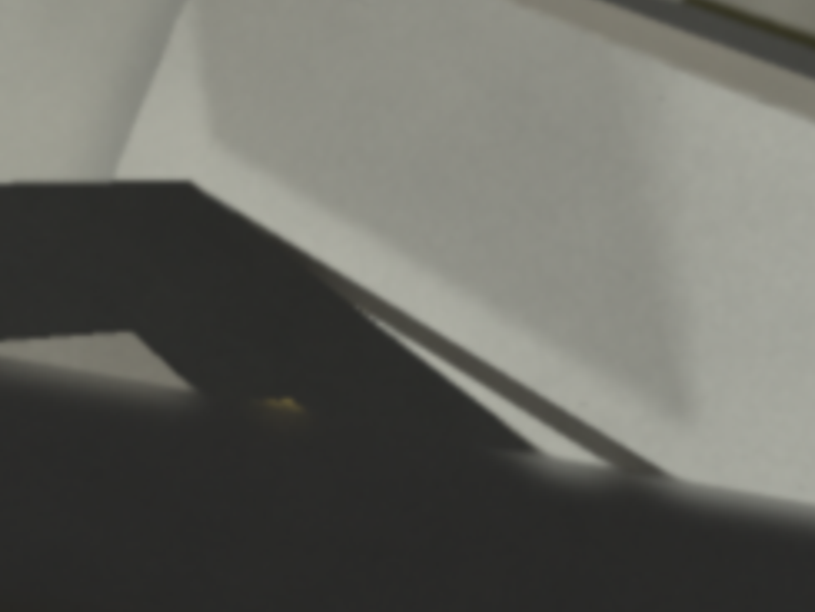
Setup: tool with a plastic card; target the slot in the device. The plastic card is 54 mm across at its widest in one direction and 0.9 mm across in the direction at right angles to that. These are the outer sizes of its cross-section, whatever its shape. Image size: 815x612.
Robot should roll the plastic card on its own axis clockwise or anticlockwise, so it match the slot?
anticlockwise

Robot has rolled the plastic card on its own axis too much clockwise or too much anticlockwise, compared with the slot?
clockwise

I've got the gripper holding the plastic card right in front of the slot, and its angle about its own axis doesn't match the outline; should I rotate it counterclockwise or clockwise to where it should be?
Rotate it 4° counterclockwise.

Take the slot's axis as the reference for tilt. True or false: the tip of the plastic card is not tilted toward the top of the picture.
False

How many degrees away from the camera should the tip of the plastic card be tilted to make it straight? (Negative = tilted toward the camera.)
6°

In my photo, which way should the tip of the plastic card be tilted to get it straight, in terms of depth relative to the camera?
Away from the camera
